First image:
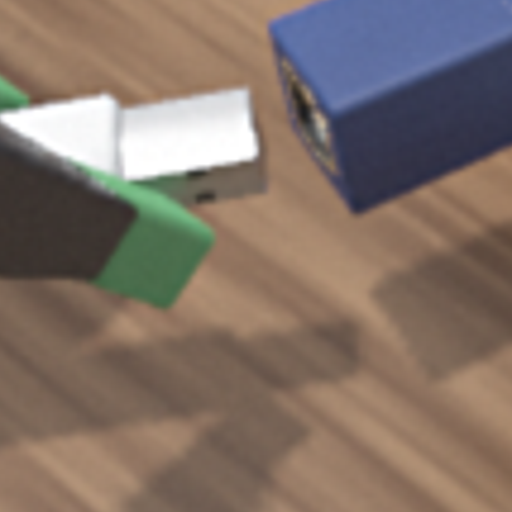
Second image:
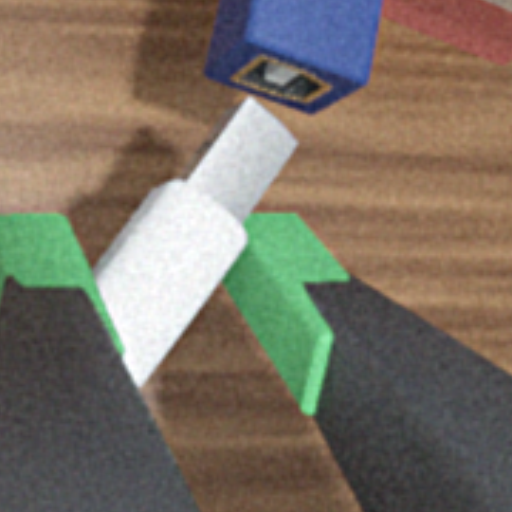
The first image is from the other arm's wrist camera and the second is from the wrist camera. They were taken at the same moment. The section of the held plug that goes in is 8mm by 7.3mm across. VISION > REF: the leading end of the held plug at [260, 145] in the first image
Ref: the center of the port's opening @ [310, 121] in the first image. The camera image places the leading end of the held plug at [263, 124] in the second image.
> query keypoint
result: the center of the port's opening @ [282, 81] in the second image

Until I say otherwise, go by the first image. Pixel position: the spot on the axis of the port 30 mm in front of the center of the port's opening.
[4, 253]

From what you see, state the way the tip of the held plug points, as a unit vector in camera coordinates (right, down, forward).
[0.98, -0.18, 0.09]

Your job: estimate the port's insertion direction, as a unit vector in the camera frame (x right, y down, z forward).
[0.84, -0.42, 0.34]

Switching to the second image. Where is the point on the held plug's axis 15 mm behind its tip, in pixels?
[184, 235]

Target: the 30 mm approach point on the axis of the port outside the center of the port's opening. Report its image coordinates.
[215, 355]

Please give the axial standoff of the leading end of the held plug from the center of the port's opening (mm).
4.9

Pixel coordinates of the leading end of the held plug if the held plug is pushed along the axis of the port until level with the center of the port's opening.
[273, 81]

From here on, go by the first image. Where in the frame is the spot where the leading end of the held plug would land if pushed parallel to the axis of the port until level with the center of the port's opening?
[308, 124]

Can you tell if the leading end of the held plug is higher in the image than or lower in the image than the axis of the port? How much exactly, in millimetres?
0.2 mm lower

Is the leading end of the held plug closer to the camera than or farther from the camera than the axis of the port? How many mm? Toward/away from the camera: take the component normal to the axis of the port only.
1.2 mm farther

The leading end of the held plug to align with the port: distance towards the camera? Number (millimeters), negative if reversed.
+1.2

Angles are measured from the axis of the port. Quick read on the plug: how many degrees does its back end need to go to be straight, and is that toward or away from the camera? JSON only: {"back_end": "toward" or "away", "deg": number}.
{"back_end": "toward", "deg": 17}
